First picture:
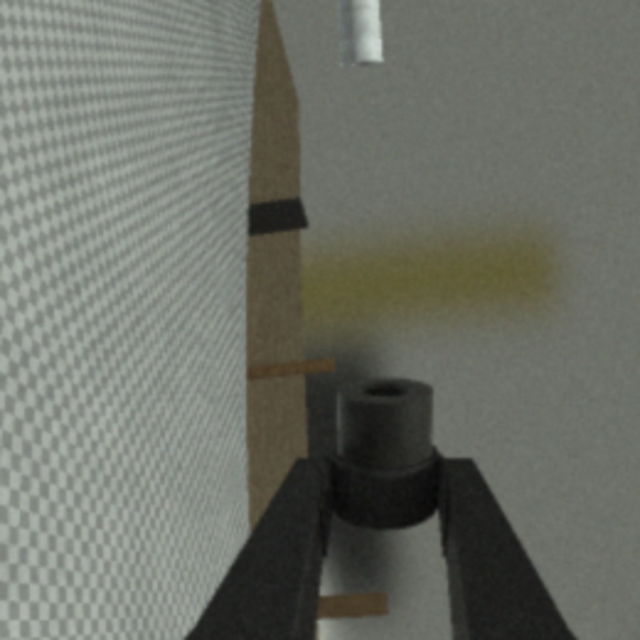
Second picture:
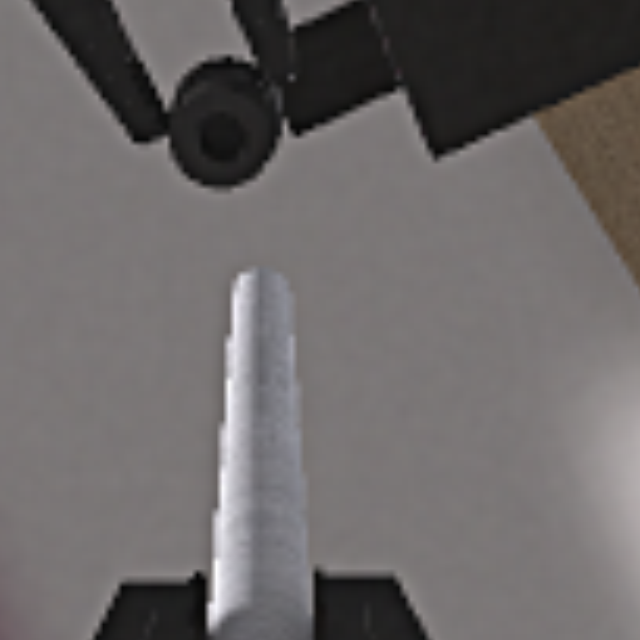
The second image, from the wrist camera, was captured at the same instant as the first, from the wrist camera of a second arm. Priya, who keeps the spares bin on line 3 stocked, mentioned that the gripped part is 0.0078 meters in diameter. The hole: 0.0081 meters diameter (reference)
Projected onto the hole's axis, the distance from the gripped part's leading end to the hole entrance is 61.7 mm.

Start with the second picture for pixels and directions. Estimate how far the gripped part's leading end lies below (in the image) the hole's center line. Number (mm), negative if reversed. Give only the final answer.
7.6
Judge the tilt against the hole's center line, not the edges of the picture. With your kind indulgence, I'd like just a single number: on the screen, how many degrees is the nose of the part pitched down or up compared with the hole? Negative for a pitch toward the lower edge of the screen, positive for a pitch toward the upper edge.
-5°
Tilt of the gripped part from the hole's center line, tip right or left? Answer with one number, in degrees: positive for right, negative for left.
-2
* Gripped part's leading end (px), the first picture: (361, 64)
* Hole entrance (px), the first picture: (385, 389)
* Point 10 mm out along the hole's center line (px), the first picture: (385, 336)
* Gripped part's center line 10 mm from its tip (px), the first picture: (358, 15)
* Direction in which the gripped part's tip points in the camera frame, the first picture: [0.06, 0.93, 0.37]
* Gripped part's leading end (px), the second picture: (262, 294)
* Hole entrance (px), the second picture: (220, 140)
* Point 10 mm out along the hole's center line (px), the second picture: (217, 153)
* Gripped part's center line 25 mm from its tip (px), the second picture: (261, 342)
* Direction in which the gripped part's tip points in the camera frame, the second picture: [-0.01, -0.34, 0.94]
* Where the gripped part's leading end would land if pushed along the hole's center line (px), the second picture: (272, 181)
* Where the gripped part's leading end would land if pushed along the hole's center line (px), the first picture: (362, 375)
